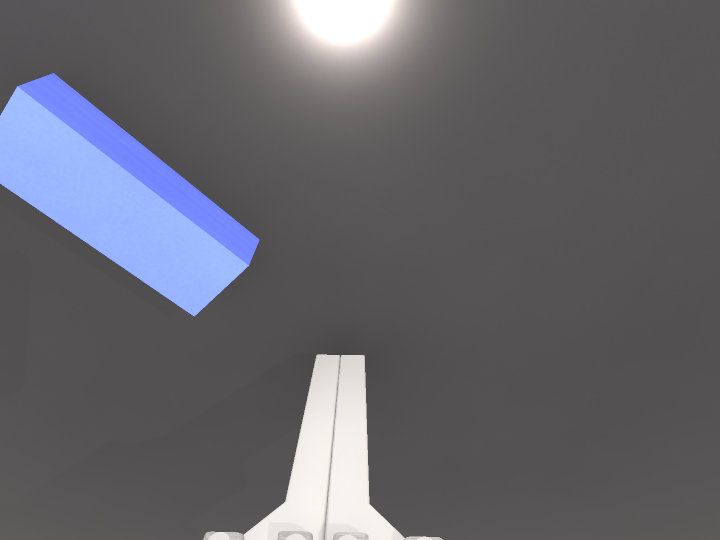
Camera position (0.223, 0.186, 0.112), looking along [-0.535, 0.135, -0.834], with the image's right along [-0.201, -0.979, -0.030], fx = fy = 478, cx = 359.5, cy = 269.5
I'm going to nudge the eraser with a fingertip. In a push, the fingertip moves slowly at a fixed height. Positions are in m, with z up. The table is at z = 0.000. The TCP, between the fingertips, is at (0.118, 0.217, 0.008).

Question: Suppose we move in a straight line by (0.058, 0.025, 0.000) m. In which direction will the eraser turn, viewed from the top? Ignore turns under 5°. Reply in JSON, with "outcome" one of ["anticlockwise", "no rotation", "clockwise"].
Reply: {"outcome": "anticlockwise"}
